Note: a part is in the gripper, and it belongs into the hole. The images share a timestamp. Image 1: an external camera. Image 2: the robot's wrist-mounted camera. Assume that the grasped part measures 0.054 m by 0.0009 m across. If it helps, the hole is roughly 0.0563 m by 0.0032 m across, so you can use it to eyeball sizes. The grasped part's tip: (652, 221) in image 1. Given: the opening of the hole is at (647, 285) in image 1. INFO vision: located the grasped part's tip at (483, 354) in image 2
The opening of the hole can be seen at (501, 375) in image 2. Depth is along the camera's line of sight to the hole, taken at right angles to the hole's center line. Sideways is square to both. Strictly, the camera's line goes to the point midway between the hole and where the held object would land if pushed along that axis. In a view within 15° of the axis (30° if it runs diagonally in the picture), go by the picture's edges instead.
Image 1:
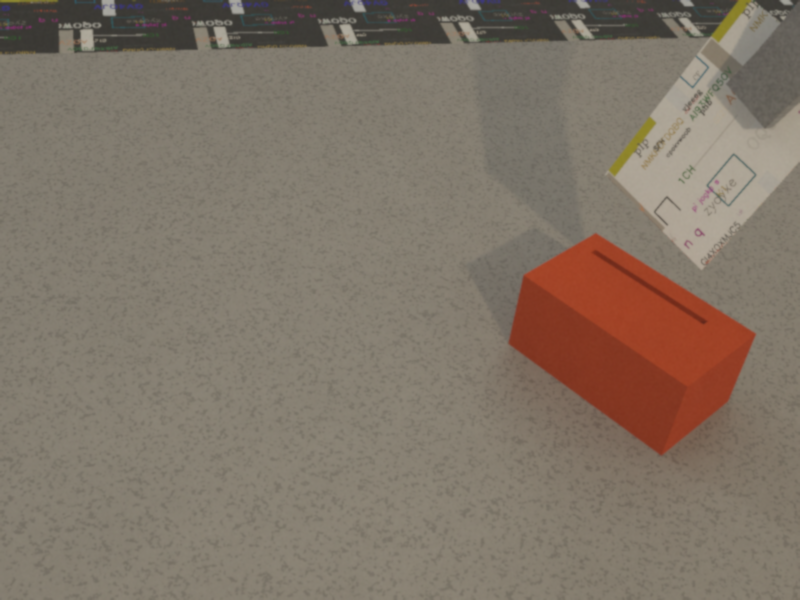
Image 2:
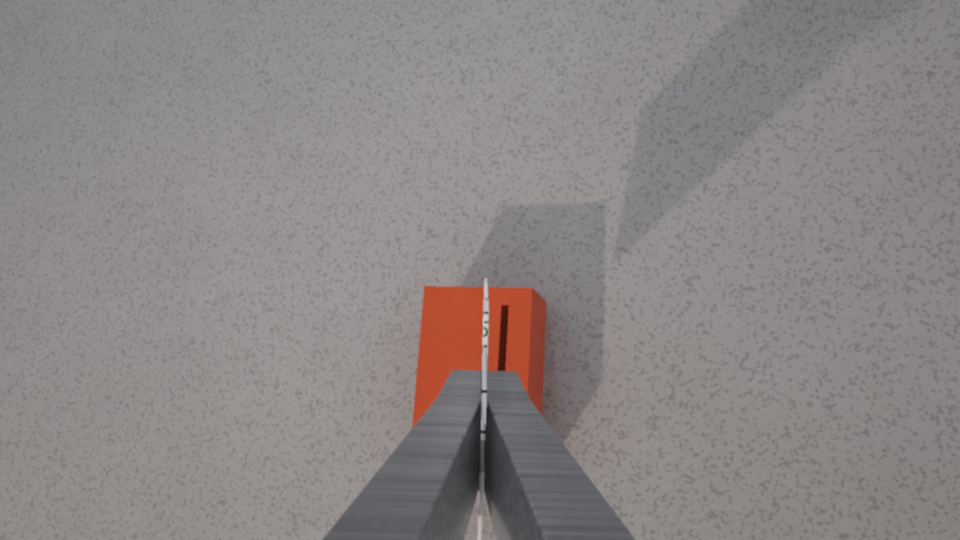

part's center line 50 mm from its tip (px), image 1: (734, 122)
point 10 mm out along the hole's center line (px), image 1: (653, 266)
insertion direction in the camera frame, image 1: [-0.10, 0.76, 0.64]
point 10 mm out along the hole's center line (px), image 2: (495, 374)
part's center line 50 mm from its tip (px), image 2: (483, 396)
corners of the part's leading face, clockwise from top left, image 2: (484, 281), (486, 282), (482, 426), (480, 426)
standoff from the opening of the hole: 28.3 mm
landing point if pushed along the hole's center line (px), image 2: (501, 359)
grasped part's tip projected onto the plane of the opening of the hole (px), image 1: (635, 277)

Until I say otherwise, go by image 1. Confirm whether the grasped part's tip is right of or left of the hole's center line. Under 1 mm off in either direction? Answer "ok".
left

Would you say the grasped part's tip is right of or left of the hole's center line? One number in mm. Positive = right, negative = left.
-5.7

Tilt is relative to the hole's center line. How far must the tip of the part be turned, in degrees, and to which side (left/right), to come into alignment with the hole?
20 degrees, right

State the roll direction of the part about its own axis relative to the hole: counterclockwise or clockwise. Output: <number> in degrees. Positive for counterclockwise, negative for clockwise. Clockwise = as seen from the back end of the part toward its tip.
0

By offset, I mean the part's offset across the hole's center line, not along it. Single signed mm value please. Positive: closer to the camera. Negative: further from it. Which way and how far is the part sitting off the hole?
-2.8
